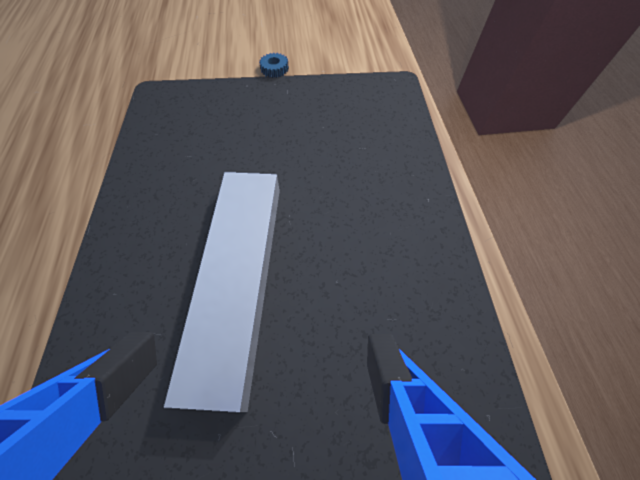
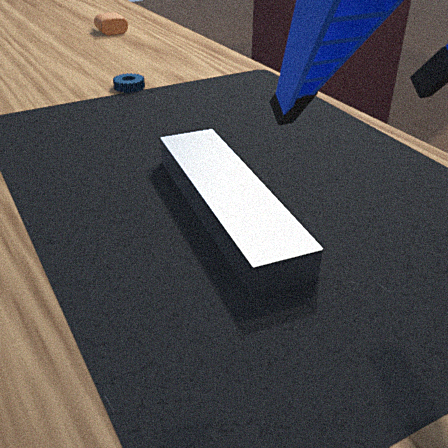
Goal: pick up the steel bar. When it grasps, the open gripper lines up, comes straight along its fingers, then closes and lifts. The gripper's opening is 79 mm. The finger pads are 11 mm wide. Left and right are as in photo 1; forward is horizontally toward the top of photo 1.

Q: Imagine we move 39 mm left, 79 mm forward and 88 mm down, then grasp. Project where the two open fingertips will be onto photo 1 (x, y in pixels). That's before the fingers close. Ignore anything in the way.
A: (184, 259) and (290, 260)

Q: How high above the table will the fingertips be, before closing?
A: 11 mm

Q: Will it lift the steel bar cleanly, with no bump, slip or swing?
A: Yes.
